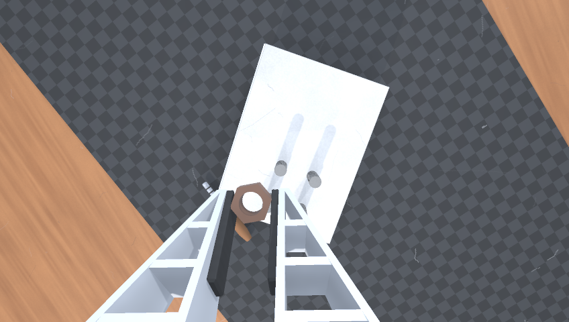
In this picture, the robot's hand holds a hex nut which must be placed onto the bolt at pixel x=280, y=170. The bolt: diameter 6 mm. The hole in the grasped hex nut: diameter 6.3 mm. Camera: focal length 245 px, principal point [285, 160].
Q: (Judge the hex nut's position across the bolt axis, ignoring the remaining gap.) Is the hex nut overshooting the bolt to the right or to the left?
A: left
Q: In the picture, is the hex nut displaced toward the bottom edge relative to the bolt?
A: Yes
